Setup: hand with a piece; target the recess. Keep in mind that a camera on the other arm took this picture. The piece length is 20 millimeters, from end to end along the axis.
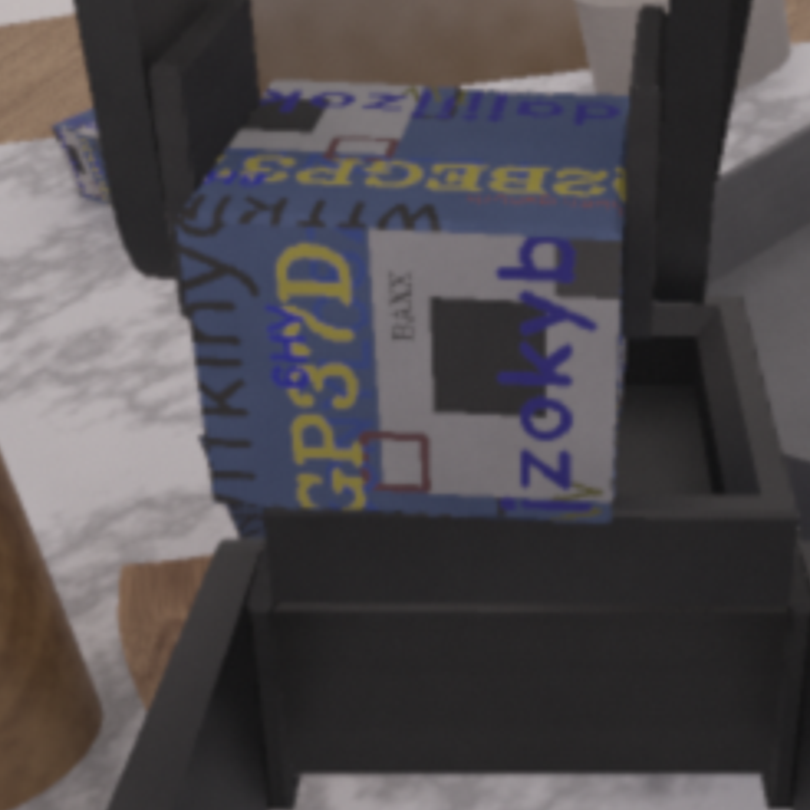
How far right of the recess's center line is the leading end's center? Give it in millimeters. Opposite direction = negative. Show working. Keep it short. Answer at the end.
Leading end at (437, 423), recess at (533, 388)
Gap along the axis ≈ 0.4 mm
Pushed straight in, it lands at (437, 428)
Its miss has a component of 96.2 px left
Scale that way ≈ 13.35 px/mm
Offset = 96.2 / 13.35 = 7.2 mm
Answer: -7.2
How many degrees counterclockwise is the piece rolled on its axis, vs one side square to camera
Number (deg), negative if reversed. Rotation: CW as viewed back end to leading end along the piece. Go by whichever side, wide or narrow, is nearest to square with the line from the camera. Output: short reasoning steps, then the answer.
Across its leading end, its midline runs from (264, 415) to (611, 431)
Square to the camera, that would run from (260, 427) to (610, 419)
So it's rolled about 8° clockwise
Answer: -8
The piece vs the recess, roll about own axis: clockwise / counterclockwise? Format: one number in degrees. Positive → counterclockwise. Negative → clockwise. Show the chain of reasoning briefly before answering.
Across its leading end, its midline runs from (264, 415) to (611, 431)
Matched to the recess, that would run from (262, 421) to (611, 425)
So it's rolled about 5° clockwise
Answer: -5
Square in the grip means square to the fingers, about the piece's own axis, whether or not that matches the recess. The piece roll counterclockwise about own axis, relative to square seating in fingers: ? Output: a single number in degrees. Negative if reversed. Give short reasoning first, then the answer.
Across its leading end, its midline runs from (264, 415) to (611, 431)
Square in the fingers, that would run from (264, 415) to (611, 431)
So it's rolled about 0°
Answer: 0
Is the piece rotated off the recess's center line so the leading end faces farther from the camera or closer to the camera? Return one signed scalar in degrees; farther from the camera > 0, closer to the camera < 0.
0
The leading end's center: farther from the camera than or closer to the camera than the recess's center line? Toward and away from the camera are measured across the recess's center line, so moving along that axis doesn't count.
closer
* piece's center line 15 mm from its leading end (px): (430, 226)
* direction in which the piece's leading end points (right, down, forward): [-0.03, 0.81, 0.59]
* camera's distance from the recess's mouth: 12.5 cm
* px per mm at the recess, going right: 13.0
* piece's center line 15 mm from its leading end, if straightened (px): (430, 226)
